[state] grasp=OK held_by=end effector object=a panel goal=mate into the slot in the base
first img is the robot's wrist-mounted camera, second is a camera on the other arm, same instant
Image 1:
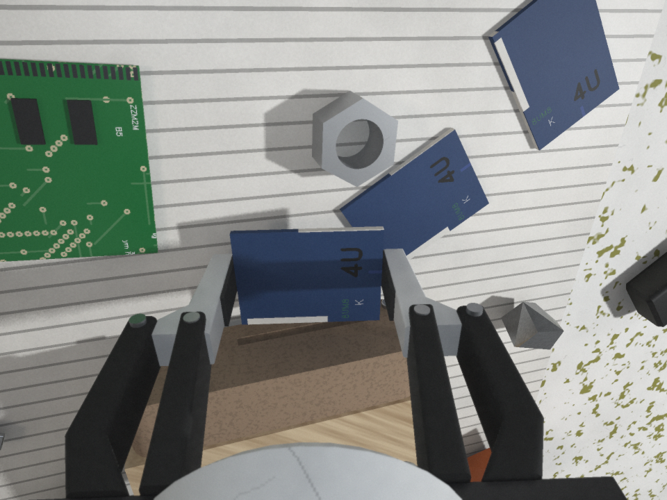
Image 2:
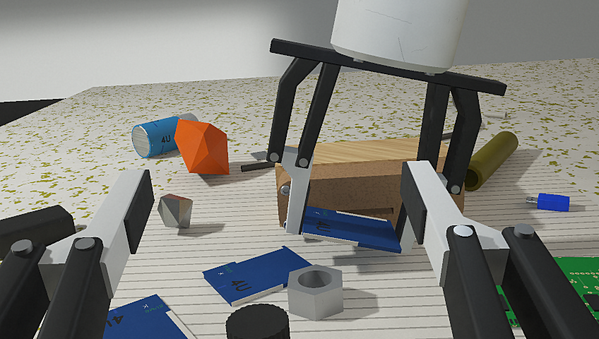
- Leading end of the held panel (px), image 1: (310, 320)
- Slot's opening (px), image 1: (307, 328)
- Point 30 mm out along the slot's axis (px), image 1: (304, 261)
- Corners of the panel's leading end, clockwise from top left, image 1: (242, 321), (378, 316), (379, 320), (241, 325)
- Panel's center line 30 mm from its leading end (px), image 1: (308, 252)
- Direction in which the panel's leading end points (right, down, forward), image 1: [0.02, 0.87, 0.50]
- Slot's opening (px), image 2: (347, 213)
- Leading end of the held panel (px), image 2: (346, 214)
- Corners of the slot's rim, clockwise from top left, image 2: (302, 212), (393, 207), (393, 214), (302, 219)
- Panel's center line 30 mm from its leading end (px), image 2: (350, 236)
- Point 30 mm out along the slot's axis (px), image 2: (352, 234)
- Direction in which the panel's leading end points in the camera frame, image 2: [0.00, -0.31, 0.95]
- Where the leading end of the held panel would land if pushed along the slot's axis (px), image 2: (345, 211)
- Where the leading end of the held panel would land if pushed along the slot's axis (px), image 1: (311, 329)
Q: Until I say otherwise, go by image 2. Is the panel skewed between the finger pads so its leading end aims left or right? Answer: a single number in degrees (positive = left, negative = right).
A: 0
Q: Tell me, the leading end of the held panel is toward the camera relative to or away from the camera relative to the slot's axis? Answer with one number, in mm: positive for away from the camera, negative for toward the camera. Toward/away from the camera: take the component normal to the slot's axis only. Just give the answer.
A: -1.4
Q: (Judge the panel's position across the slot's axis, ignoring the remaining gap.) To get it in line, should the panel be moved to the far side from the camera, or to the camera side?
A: To the far side from the camera, 1.4 mm.
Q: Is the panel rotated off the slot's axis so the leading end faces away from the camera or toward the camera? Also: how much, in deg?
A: 0 degrees
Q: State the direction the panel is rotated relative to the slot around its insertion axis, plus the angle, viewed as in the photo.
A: clockwise, 14°
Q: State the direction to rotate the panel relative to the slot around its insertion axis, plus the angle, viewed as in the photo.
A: counterclockwise, 14°
